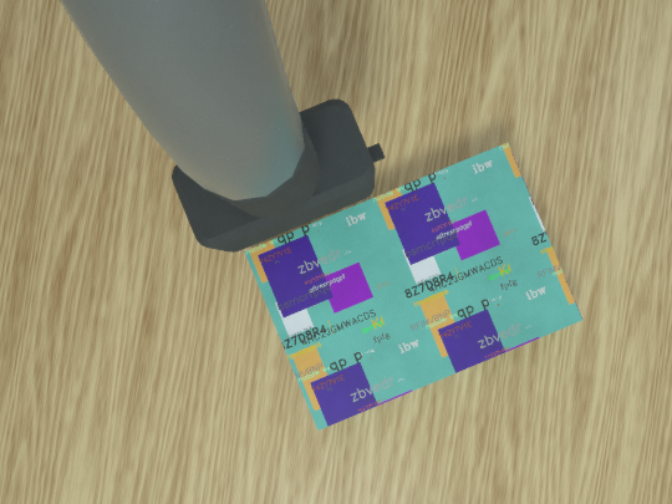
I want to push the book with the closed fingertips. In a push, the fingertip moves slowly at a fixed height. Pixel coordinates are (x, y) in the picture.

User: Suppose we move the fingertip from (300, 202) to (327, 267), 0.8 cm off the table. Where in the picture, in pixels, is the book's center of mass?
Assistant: (412, 285)

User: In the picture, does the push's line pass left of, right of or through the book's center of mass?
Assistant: Left of it

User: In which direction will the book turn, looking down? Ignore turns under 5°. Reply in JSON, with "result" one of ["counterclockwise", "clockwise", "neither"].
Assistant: {"result": "counterclockwise"}
